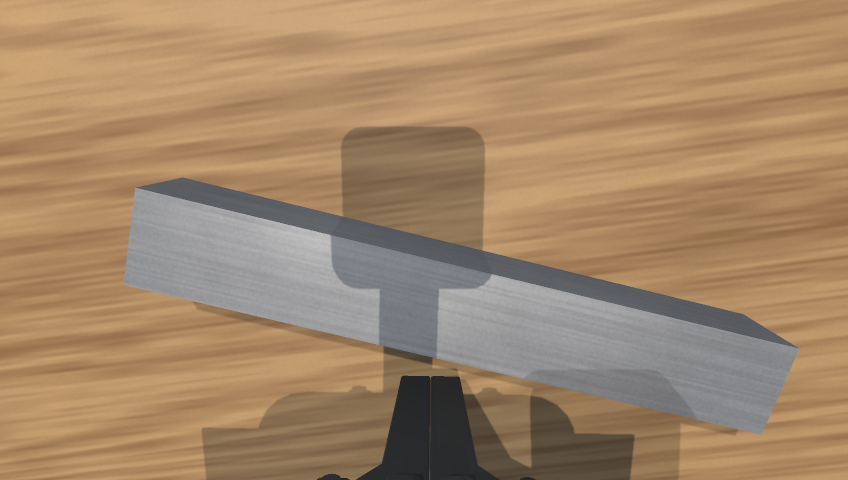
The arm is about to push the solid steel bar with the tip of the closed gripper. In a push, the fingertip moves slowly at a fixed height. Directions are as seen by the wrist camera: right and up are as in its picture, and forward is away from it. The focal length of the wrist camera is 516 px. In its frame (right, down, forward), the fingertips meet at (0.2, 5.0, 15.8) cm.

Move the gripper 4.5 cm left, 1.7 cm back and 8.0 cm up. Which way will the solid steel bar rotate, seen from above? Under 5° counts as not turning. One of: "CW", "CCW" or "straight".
CW
